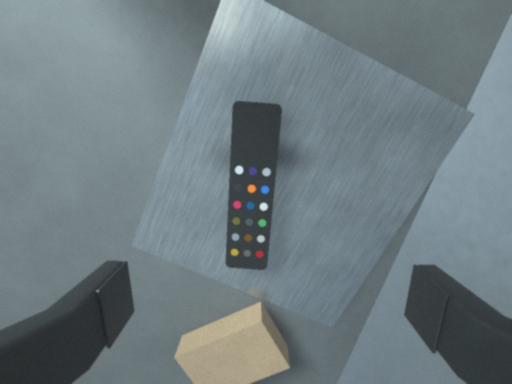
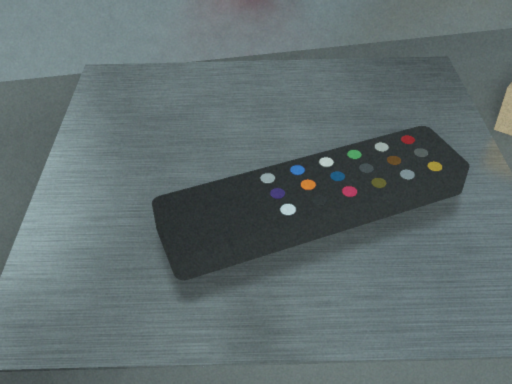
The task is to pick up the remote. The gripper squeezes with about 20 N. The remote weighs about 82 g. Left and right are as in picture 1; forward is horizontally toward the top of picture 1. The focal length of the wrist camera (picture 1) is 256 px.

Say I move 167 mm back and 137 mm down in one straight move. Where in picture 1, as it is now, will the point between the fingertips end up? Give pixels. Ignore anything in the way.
(261, 343)

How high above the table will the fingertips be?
18 mm

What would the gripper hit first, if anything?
The sponge

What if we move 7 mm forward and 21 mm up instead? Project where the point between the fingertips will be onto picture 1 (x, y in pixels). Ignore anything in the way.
(272, 312)

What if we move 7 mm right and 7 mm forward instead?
(289, 271)

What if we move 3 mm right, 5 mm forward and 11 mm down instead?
(275, 260)

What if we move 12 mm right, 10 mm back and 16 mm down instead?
(294, 286)
